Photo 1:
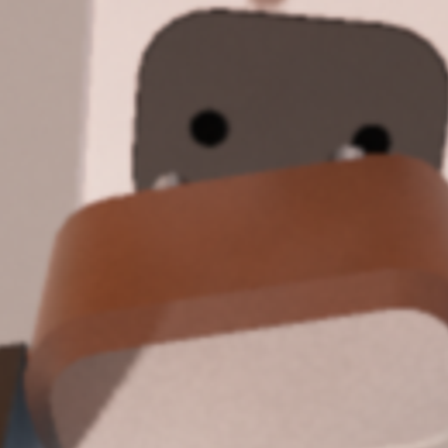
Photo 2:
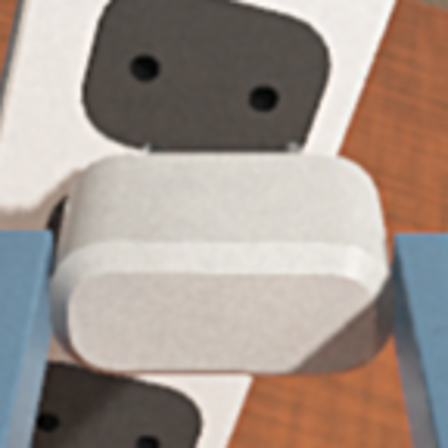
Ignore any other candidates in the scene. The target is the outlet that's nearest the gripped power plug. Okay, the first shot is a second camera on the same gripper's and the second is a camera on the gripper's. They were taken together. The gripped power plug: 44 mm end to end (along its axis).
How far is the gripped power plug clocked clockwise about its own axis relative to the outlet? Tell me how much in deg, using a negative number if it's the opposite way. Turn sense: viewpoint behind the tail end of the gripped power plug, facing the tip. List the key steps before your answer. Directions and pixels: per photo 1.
Across its tip, its midline runs from (154, 193) to (365, 160)
Matched to the outlet, that would run from (152, 167) to (366, 186)
So it's rolled about 15° counterclockwise
Answer: -15
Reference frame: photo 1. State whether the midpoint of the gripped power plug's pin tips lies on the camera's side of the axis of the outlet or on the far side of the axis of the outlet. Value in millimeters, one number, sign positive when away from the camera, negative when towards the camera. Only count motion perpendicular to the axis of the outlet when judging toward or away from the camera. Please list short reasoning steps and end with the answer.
Photo 1: tip at (259, 177), outlet at (290, 135)
Photo 2: tip at (223, 154), outlet at (204, 83)
Let g be the gap along the axis, d the offset away from photo 1's camera, and s the offset to the right in photo 1
s ≈ -3.5 mm
In photo 1 it looks 4.3 mm out along the axis: 0.38 g + 0.93 d + 0.02 s = 4.3
In photo 2 it looks 10.0 mm out along the axis: 0.45 g - 0.89 d - 0.09 s = 10.0
Solving: g = 17.0 mm, d = -2.3 mm
Answer: -2.3
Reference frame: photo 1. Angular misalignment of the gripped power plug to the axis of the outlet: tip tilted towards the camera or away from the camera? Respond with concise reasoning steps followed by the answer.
If it were straight, the gripped power plug would be seen about 24° from end-on
It's seen about 26° from end-on
Its tail end leans 26 - 24 = 2° away from the camera, so its tip points towards the camera
Answer: Towards
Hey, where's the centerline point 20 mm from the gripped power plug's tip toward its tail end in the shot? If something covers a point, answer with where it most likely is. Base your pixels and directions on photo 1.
(258, 267)
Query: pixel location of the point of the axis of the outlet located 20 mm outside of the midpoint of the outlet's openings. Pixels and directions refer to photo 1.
(292, 206)
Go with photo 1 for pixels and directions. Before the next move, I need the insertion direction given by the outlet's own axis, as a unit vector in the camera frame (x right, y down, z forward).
[0.01, -0.48, 0.88]
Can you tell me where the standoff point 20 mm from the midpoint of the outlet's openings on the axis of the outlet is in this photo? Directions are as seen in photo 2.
(200, 147)
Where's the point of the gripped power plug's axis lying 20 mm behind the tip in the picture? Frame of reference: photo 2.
(222, 222)
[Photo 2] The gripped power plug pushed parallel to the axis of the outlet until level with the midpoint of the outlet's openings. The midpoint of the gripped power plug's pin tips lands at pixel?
(225, 99)
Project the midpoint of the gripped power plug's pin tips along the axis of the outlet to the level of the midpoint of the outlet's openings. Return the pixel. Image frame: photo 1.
(259, 118)
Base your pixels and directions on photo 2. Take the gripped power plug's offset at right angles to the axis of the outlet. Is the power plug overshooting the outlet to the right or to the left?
right
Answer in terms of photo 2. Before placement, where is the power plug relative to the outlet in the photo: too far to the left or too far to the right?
It's too far to the right.
